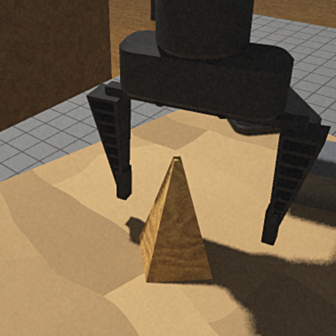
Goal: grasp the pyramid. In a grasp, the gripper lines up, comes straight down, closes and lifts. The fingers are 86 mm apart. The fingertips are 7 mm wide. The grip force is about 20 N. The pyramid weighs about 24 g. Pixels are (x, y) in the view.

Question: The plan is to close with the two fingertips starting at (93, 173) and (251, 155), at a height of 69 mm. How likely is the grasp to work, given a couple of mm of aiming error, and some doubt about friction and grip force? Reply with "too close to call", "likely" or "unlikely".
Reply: likely
